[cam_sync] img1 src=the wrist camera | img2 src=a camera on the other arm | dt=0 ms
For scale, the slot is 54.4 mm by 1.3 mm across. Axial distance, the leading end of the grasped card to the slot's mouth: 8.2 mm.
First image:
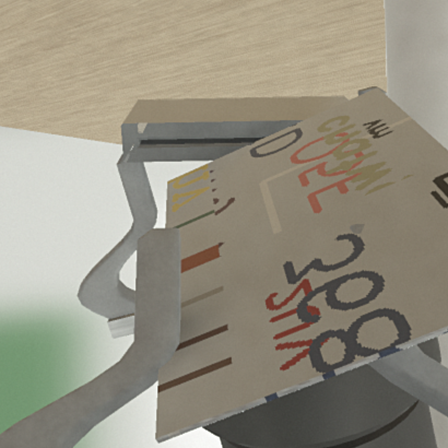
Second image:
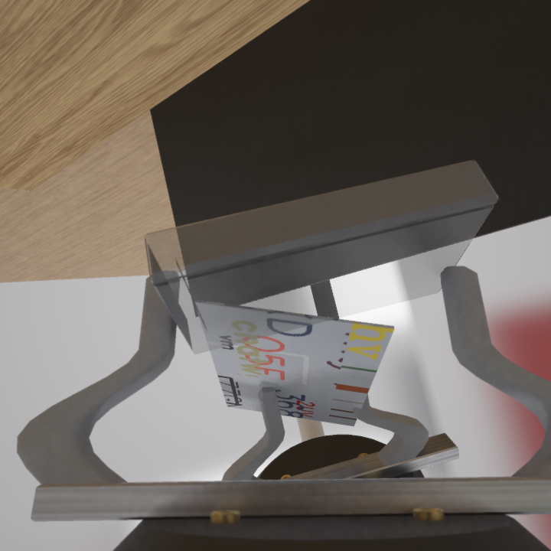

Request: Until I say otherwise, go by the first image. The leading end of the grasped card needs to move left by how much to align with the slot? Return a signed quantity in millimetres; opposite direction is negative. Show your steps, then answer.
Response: Tip at [270, 136], slot at [247, 140]
Gap along the axis ≈ 8.2 mm
Pushed straight in, it lands at [267, 129]
Its miss has a component of 19.4 px right
Scale that way ≈ 4.0 px/mm
Offset = 19.4 / 4.0 = 4.8 mm
Final answer: 4.8
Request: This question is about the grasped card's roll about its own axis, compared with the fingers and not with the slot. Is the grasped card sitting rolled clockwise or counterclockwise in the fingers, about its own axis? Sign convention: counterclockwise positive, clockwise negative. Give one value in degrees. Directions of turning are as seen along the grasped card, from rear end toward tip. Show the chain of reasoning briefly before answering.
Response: Across its tip, its midline runs from [173, 180] to [372, 91]
Square in the fingers, that would run from [162, 140] to [377, 133]
So it's rolled about 23° counterclockwise
Final answer: 23
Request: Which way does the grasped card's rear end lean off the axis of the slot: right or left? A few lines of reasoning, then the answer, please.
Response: Tip at [270, 136]
50 mm back along its center line: [307, 229]
If it were straight, that would be at [296, 201]
The difference has a component of 12.6 px right
At about 6.0 px/mm, that's 12.6 / 6.0 = 2.1 mm
Its rear end leans asin(2.1 / 50) = 2° that way, so its tip points left
Final answer: right
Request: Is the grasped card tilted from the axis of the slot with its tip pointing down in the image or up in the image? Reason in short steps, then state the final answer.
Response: Tip at [270, 136]
50 mm back along its center line: [307, 229]
If it were straight, that would be at [296, 201]
The difference has a component of 29.0 px down in the image
At about 5.68 px/mm, that's 29.0 / 5.68 = 5.1 mm
Its rear end leans asin(5.1 / 50) = 6° that way, so its tip points up in the image
Final answer: up
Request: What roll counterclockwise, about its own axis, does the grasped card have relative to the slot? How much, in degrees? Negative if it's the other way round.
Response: 24
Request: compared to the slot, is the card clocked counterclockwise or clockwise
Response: counterclockwise
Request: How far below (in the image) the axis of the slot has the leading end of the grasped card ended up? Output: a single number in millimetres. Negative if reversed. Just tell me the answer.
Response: -2.7
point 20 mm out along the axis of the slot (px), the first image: [252, 160]
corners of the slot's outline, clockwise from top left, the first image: [143, 140], [352, 136], [352, 141], [143, 145]
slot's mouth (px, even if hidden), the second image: [314, 305]
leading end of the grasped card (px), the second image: [292, 313]
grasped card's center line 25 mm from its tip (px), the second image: [291, 353]
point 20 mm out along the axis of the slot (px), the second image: [311, 334]
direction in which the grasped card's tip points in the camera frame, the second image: [-0.02, -0.57, -0.82]
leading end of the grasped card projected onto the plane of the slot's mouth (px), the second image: [292, 300]
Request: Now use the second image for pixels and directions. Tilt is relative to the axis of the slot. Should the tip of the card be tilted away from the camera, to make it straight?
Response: No
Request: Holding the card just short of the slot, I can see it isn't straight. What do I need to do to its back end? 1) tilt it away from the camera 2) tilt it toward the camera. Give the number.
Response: 1
